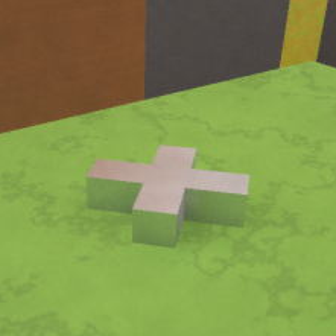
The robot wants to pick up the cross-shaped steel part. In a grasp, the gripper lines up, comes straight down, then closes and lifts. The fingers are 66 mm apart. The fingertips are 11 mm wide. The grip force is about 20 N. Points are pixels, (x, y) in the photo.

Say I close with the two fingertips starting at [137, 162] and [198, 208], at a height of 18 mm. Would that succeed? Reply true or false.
true
